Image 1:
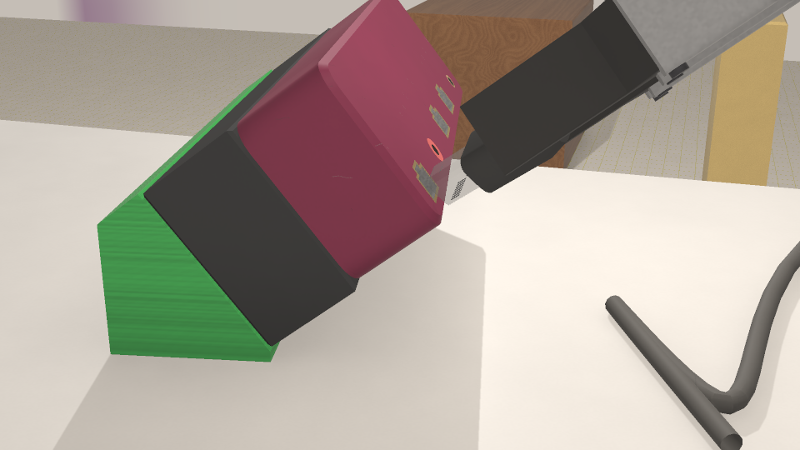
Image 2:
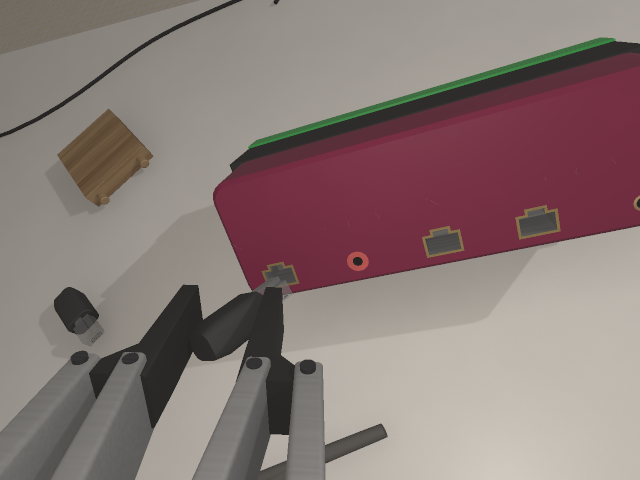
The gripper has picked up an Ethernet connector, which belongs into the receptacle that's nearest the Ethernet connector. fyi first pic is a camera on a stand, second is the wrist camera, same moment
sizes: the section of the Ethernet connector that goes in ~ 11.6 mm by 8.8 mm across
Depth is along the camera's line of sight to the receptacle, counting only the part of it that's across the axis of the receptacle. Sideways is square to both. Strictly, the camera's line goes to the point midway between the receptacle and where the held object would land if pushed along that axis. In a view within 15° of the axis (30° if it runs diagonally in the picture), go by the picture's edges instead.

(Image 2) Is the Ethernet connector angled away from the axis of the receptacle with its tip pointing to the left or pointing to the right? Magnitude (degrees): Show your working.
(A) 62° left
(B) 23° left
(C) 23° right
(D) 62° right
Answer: Tip at [280, 288]
30 mm back along its center line: [228, 327]
If it were straight, that would be at [260, 331]
The difference has a component of 31.5 px to the left
At about 2.73 px/mm, that's 31.5 / 2.73 = 11.5 mm
Its rear end leans asin(11.5 / 30) = 23° that way, so its tip points to the right
=> C

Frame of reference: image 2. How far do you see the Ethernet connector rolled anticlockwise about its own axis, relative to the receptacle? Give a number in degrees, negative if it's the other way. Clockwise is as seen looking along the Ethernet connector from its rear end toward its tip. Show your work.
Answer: Across its tip, its midline runs from [276, 279] to [285, 297]
Matched to the receptacle, that would run from [277, 279] to [283, 297]
So it's rolled about 11° anticlockwise
=> 11

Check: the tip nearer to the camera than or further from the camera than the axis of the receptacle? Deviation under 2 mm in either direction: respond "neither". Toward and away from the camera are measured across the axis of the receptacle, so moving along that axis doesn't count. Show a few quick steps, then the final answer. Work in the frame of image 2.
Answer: Image 2: tip at [280, 288], receptacle at [280, 277]
Image 1: tip at [445, 184], receptacle at [427, 182]
Let g be the gap along the axis, d the offset away from image 2's camera, and s the offset to the right in image 2
s ≈ 2.0 mm
In image 2 it looks 4.1 mm out along the axis: 0.55 g + 0.84 d - 0.01 s = 4.1
In image 1 it looks 3.7 mm out along the axis: 0.97 g - 0.11 d + 0.2 s = 3.7
Solving: g = 3.7 mm, d = 2.5 mm
=> further

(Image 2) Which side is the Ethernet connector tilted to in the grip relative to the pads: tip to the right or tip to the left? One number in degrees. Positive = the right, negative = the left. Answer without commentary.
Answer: 32

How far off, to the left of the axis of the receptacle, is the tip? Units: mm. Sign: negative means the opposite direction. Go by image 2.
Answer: -2.0

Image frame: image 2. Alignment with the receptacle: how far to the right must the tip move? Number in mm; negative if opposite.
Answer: -2.0

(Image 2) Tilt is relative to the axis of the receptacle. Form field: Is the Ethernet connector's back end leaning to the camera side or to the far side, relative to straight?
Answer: The back end leans 16° to the far side.
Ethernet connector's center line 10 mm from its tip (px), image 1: [468, 169]
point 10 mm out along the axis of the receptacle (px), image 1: [456, 163]
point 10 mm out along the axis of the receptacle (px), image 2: [274, 289]
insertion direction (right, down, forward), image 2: [0.16, -0.41, 0.90]
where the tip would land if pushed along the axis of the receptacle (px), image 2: [282, 283]
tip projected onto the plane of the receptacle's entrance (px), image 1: [434, 191]
